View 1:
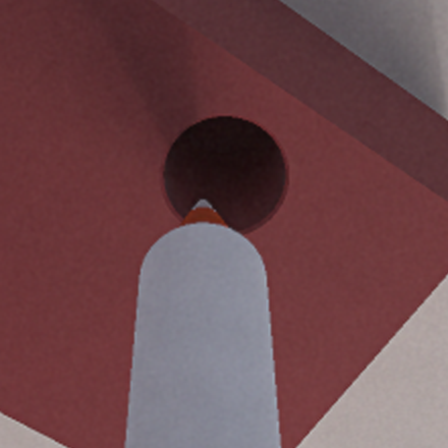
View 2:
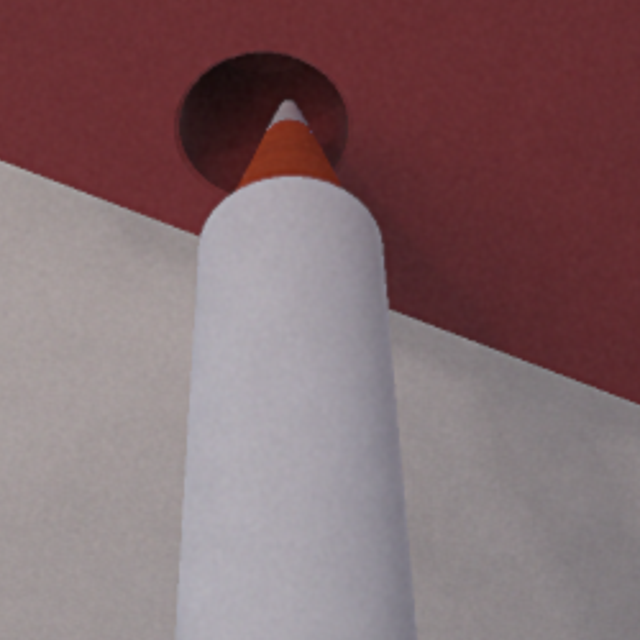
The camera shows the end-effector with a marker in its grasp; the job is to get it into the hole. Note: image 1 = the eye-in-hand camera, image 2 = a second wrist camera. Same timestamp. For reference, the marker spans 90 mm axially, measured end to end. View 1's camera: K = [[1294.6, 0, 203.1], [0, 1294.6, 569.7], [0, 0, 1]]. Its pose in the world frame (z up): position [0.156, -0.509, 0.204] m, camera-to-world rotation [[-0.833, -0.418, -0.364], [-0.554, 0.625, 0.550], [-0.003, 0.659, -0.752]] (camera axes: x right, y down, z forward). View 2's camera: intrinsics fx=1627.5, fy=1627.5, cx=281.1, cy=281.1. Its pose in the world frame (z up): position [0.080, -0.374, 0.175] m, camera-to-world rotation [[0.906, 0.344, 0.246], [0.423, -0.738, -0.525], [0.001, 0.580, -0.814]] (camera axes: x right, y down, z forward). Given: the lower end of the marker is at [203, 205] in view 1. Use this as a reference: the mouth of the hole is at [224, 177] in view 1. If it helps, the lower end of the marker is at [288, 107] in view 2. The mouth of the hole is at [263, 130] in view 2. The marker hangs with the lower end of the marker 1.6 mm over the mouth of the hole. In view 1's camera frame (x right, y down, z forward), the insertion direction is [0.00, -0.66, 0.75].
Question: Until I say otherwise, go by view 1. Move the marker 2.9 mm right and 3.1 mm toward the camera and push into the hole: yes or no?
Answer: No. Tilt the marker's back end 2° away from the camera, pivoting on its leading end. Then make that move, and guide it straight in.
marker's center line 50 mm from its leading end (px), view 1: [202, 399]
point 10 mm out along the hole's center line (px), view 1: [225, 211]
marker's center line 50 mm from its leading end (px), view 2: [293, 478]
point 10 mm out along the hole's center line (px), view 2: [263, 185]
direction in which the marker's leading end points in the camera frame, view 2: [0.00, -0.61, 0.79]
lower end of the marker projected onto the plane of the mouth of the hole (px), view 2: [288, 99]
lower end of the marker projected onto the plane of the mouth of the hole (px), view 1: [203, 199]
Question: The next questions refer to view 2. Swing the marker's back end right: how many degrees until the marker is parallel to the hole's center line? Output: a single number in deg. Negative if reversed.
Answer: 0
